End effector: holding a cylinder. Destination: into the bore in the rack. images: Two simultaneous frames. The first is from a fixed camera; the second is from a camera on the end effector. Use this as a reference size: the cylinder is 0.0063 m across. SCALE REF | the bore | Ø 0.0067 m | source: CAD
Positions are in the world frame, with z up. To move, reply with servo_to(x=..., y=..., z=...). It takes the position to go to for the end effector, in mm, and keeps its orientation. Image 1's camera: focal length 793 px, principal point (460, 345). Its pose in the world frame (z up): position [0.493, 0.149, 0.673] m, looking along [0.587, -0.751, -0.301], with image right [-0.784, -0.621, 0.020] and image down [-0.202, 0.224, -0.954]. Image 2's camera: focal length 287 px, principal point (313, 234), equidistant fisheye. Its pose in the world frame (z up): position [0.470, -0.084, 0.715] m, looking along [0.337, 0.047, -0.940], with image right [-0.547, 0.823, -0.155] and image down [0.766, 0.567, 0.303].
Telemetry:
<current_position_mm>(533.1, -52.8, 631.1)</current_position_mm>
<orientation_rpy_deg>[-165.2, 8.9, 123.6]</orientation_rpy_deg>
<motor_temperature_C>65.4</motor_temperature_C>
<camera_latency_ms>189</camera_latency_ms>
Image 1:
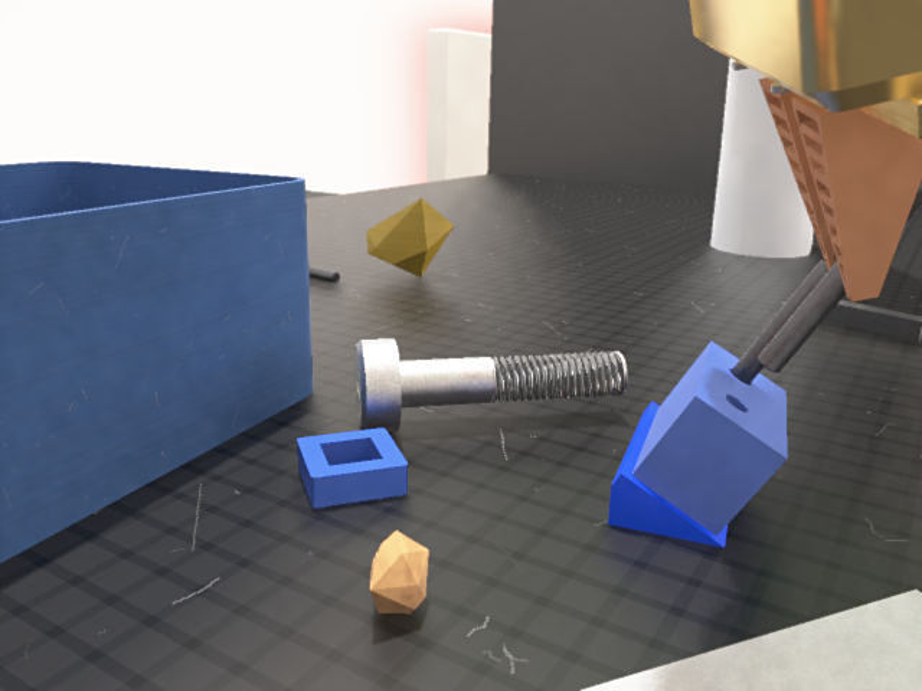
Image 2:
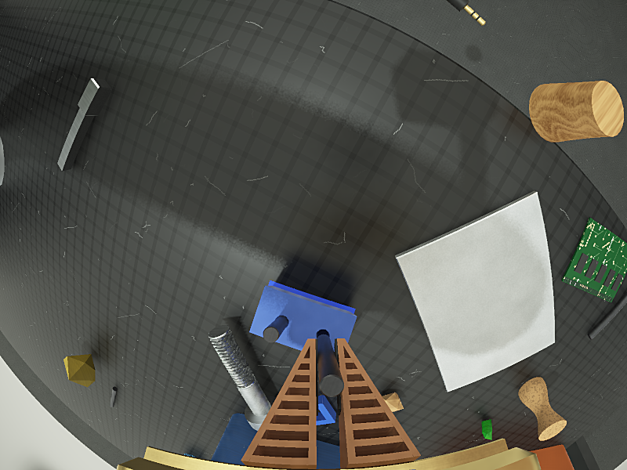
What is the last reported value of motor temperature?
65.4 C
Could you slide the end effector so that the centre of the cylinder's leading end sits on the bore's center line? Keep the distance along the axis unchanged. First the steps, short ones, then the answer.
Now at (533.1, -52.8, 631.1)
Move by (-0.1, 0.0, -0.1)
x: 533.1 - 0.1 = 533.0
y: -52.8 + 0.0 = -52.8
z: 631.1 - 0.1 = 631.0
So: servo_to(x=533.0, y=-52.8, z=631.0)
